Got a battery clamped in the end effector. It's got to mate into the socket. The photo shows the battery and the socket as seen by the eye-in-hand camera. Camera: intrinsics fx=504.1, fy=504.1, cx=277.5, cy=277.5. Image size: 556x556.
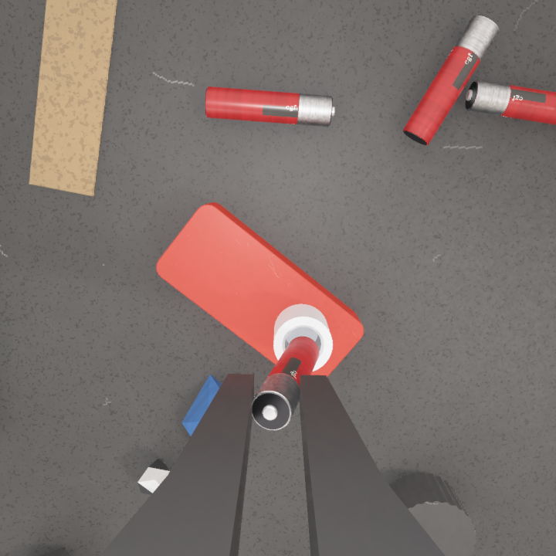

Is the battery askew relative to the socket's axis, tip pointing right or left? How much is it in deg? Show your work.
Tip at [303, 351]
30 mm back along its center line: [283, 388]
If it were straight, that would be at [308, 389]
The difference has a component of 25.2 px left
At about 3.72 px/mm, that's 25.2 / 3.72 = 6.8 mm
Its back end leans asin(6.8 / 30) = 13° that way, so its tip points right
So: right, 13°

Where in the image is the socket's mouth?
[303, 345]

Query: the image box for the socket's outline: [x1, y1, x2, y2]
[284, 327, 321, 362]

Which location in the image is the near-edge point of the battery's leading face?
[301, 336]

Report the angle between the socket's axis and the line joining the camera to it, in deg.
19°

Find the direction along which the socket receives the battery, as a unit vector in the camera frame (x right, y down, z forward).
[0.00, -0.19, 0.98]

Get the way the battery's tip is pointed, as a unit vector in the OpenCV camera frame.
[0.23, -0.19, 0.95]

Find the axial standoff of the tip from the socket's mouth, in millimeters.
2.8 mm

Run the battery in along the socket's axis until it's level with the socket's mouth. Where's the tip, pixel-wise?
[303, 348]

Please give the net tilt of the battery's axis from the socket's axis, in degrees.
13°
